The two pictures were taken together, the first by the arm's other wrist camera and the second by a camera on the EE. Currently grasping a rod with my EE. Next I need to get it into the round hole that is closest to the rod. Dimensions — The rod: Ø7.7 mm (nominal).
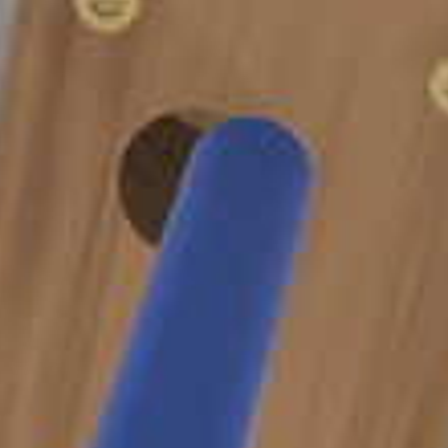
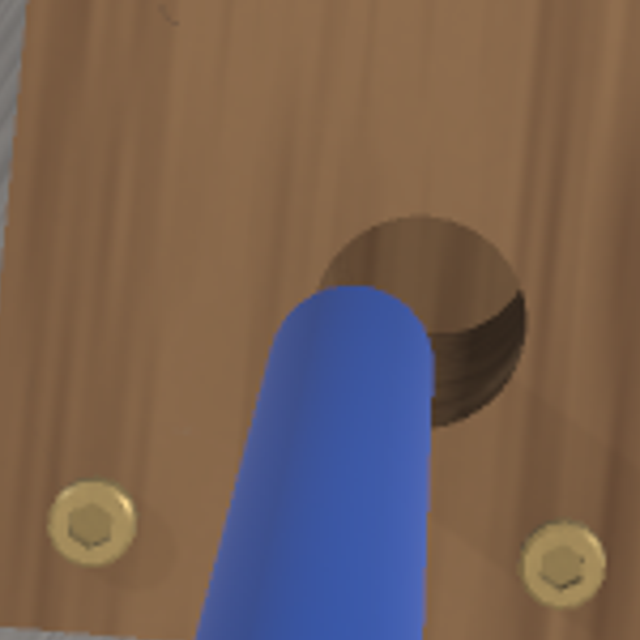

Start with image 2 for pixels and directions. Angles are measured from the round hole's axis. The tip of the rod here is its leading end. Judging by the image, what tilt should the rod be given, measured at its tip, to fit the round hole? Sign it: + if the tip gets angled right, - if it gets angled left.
2°

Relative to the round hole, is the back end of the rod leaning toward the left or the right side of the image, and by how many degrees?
Toward the right side, 2 degrees

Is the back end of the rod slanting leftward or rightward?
It slants rightward.

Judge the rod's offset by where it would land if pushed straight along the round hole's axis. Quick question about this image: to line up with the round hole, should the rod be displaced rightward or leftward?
It should be displaced rightward.

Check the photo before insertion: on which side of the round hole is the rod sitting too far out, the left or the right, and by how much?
The left, 3.1 mm

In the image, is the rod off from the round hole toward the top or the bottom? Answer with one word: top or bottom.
bottom

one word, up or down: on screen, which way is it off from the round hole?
down

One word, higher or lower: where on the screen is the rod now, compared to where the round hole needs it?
lower
